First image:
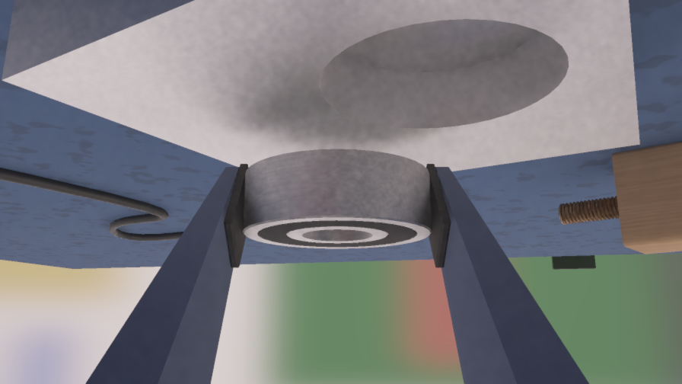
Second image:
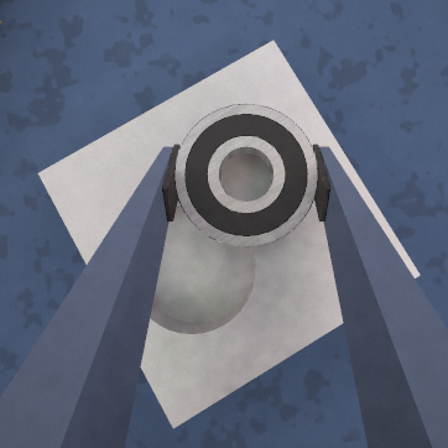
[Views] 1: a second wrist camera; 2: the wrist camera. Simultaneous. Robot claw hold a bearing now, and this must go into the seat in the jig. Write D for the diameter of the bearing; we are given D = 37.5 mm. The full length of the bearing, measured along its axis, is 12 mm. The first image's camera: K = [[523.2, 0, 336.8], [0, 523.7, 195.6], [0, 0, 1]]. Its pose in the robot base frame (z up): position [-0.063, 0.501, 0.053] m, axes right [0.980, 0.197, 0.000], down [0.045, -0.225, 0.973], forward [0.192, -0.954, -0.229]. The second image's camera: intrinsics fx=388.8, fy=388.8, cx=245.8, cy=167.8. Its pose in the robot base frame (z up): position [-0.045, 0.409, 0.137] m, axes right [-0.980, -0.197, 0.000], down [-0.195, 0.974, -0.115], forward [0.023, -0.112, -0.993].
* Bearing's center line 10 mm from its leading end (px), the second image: (246, 174)
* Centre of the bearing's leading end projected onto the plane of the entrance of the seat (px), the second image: (246, 180)
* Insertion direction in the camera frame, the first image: [0.00, -0.97, 0.23]
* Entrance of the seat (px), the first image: (438, 85)
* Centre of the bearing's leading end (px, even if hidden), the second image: (246, 177)
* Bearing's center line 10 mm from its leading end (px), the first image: (337, 226)
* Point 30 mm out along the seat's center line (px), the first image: (447, 274)
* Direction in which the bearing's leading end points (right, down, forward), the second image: [0.00, 0.10, 0.99]
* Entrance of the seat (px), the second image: (192, 268)
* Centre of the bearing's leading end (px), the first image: (337, 178)
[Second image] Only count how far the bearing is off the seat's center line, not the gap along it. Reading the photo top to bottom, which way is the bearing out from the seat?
Toward the top
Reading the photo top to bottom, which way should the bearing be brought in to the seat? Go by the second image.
Toward the bottom
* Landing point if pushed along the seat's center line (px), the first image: (337, 141)
